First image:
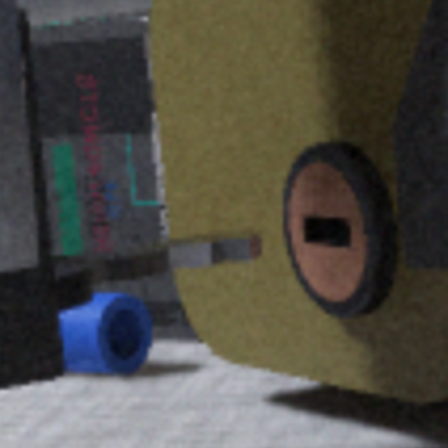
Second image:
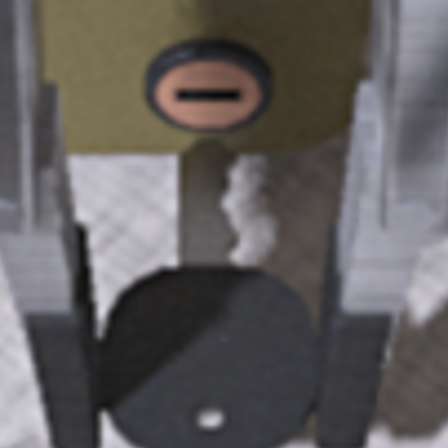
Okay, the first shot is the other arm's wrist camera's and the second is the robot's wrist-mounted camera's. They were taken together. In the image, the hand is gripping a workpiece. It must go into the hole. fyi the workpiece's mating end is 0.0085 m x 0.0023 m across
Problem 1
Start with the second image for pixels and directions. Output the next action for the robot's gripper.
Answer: It's lined up and straight, so guide it straight in.
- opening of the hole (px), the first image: (326, 231)
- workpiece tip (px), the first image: (255, 242)
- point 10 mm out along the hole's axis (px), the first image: (241, 245)
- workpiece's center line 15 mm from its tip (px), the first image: (123, 264)
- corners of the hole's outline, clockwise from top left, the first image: (301, 214), (349, 219), (352, 248), (304, 243)
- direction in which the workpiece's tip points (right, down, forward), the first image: [0.91, -0.13, 0.39]
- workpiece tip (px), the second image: (208, 142)
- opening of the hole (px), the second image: (208, 95)
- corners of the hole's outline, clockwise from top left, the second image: (175, 88), (241, 88), (240, 101), (176, 101)
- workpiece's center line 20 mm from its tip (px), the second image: (208, 264)
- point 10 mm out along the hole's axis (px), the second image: (208, 152)
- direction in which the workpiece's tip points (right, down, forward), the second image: [0.00, -0.88, 0.47]
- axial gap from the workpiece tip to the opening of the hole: 8 mm
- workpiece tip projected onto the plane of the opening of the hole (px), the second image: (208, 94)
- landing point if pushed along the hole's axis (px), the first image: (326, 230)
